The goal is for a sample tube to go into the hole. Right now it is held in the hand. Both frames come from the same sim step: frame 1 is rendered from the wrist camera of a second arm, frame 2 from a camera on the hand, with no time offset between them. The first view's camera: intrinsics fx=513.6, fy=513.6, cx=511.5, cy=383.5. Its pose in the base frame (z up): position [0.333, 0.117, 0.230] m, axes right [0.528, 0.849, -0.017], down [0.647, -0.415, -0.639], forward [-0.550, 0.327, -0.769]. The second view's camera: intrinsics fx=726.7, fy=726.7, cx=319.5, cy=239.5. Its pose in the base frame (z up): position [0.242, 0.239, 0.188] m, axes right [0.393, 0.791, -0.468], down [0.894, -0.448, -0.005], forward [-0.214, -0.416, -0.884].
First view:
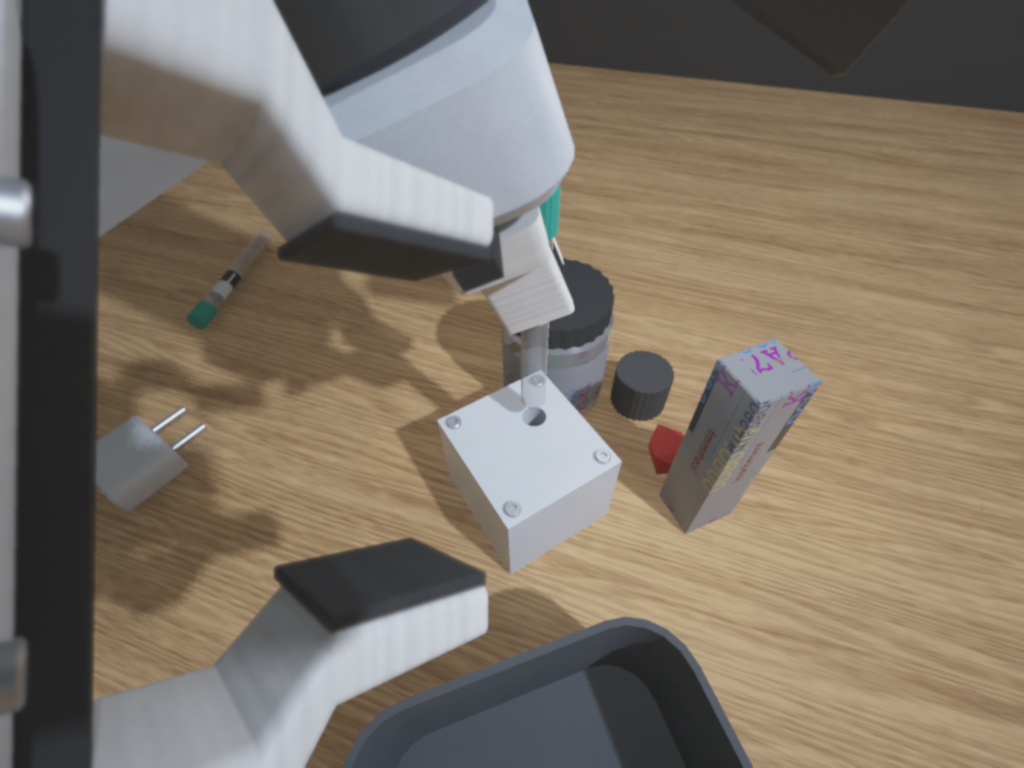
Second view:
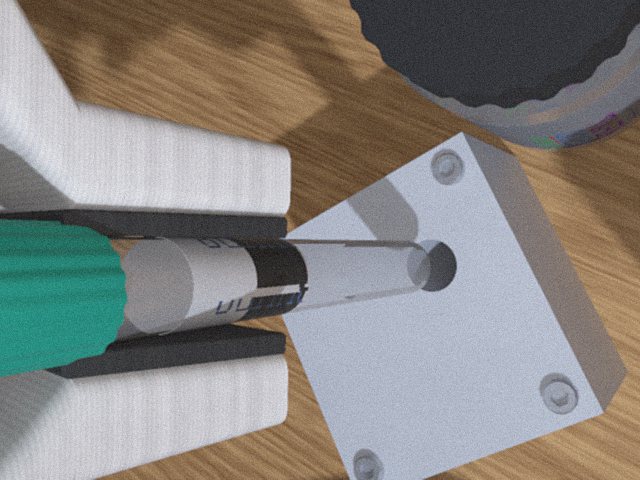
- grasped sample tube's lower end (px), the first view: (533, 400)
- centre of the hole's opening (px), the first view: (534, 416)
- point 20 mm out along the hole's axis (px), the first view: (535, 387)
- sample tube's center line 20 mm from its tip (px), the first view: (533, 368)
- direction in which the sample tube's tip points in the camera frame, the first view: [0.02, 0.64, 0.77]
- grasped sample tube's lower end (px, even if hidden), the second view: (407, 266)
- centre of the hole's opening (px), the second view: (431, 265)
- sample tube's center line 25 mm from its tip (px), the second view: (350, 271)
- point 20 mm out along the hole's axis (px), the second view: (394, 268)
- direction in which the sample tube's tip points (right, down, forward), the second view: [0.47, 0.01, 0.88]
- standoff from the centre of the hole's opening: 12 mm
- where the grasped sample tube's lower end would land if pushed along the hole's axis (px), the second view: (428, 265)
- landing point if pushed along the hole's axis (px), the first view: (532, 416)
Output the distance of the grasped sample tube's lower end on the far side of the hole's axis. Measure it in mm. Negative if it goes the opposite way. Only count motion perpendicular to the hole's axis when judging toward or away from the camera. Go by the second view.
1
